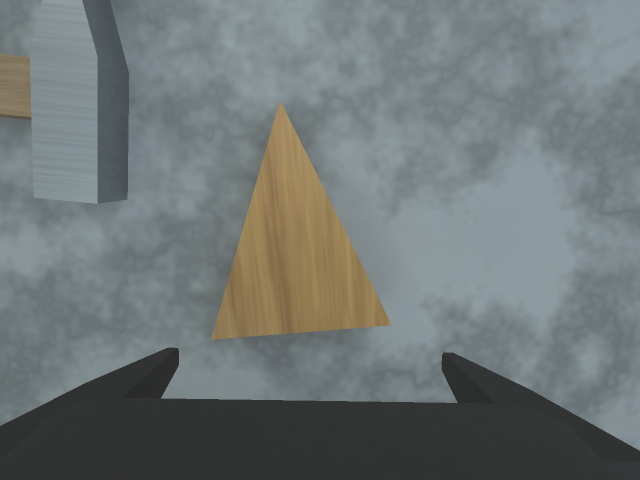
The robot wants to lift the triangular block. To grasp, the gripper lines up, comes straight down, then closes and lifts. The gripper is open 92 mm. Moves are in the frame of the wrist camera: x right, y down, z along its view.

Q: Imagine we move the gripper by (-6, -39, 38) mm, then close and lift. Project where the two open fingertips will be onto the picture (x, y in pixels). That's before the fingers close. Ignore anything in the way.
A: (196, 243) and (400, 248)

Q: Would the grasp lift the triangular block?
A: Yes.

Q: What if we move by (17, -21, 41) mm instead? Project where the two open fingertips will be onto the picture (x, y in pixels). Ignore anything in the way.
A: (248, 282) and (450, 286)

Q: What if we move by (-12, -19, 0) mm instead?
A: (143, 301) and (406, 306)

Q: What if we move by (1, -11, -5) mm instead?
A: (175, 326) and (447, 331)
